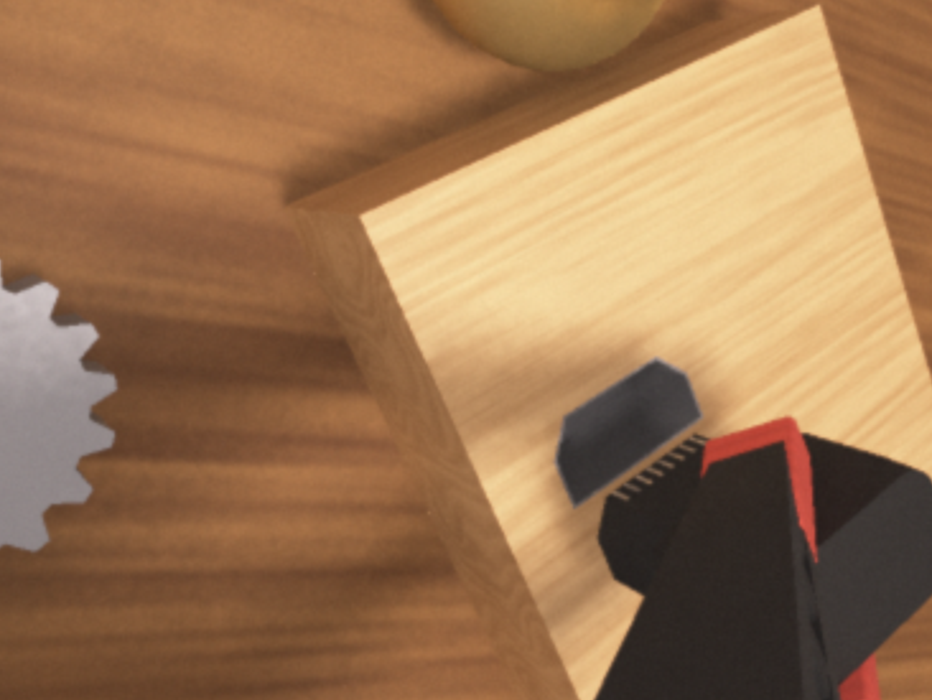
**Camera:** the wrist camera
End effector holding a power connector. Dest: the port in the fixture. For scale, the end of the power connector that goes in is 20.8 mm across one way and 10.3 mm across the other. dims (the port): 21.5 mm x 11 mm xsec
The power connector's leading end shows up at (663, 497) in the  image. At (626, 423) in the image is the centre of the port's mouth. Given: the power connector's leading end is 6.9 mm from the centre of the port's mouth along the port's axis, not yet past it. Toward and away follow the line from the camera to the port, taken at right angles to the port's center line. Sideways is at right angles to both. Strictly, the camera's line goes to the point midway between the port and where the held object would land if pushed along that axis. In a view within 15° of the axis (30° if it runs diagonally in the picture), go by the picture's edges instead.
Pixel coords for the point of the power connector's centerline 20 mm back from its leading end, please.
(760, 539)

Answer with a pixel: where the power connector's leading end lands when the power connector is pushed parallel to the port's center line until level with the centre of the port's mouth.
(634, 485)

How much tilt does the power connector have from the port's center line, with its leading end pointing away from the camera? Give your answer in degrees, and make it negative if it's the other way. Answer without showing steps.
0

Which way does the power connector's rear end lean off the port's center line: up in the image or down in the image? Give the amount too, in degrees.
1 degree down

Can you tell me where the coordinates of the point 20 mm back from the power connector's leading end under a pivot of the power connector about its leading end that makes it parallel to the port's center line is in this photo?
(762, 538)

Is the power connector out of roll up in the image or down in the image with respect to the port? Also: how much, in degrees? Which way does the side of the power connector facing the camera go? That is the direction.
0 degrees

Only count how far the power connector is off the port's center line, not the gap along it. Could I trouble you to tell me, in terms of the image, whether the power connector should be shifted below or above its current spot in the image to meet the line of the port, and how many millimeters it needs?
Above, 7.0 mm

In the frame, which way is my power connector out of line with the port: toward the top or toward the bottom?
bottom

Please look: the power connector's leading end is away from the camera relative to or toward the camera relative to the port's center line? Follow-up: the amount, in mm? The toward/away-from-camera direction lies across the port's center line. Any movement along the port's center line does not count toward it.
4.9 mm away

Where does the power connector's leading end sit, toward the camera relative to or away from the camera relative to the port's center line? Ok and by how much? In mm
4.9 mm away

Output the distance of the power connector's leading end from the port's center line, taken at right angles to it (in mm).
8.5
